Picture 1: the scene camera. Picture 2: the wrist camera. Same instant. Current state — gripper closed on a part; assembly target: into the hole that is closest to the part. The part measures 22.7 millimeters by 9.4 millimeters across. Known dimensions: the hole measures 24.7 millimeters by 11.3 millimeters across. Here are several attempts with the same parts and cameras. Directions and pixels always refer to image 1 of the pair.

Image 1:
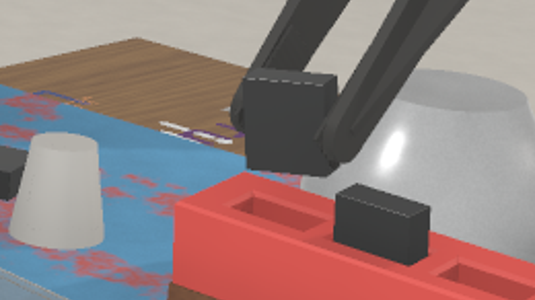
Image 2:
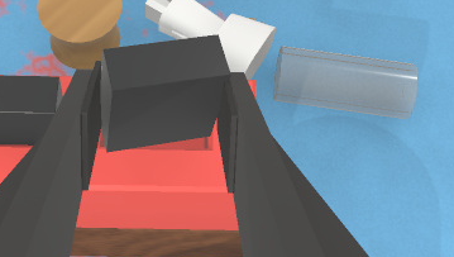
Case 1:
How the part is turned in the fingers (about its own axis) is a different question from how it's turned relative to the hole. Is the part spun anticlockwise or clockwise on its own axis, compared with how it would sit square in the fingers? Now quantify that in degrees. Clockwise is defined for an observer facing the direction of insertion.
14 deg anticlockwise
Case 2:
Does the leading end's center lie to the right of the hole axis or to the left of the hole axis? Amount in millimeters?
3 mm right

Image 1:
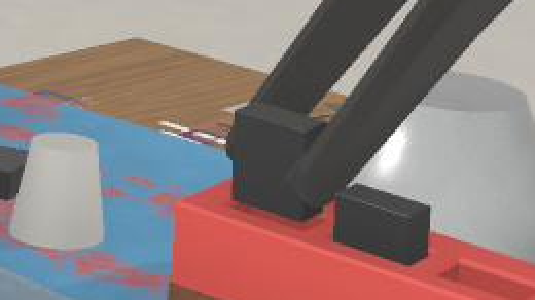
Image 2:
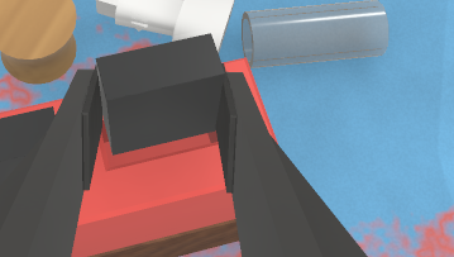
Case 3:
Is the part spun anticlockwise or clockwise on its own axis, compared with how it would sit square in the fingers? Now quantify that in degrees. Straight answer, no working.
16 deg anticlockwise
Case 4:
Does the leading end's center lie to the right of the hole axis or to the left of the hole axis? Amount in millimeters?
0 mm

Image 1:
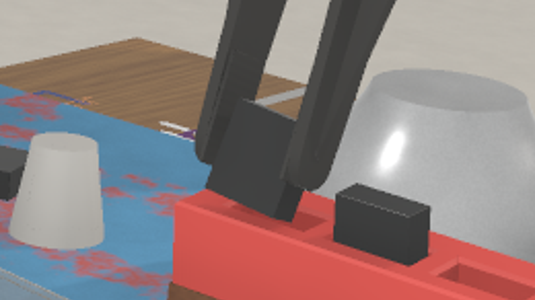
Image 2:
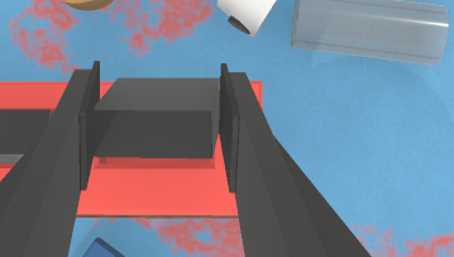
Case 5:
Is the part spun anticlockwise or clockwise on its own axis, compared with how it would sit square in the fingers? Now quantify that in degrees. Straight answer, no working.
3 deg anticlockwise
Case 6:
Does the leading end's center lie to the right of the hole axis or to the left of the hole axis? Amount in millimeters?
8 mm left
